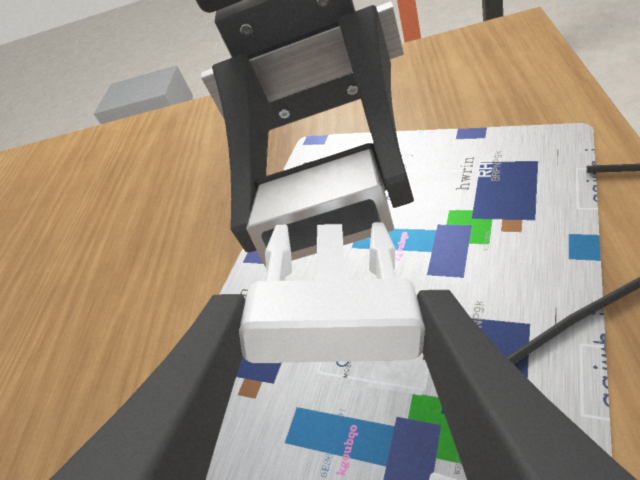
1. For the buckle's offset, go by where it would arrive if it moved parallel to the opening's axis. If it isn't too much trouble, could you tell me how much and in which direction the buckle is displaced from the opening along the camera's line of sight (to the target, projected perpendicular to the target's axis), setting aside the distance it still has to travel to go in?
0.7 mm toward the camera

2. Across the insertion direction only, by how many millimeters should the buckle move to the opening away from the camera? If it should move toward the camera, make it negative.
+0.7 mm

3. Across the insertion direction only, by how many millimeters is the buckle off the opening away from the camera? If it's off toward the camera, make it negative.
-0.7 mm

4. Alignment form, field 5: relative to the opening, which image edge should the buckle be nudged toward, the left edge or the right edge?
Left edge

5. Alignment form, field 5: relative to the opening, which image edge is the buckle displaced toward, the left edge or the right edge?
Right edge

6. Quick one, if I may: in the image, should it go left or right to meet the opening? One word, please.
left

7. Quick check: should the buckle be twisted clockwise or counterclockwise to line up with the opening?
counterclockwise

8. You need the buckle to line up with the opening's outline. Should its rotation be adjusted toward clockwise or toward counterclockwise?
It should be adjusted toward counterclockwise.
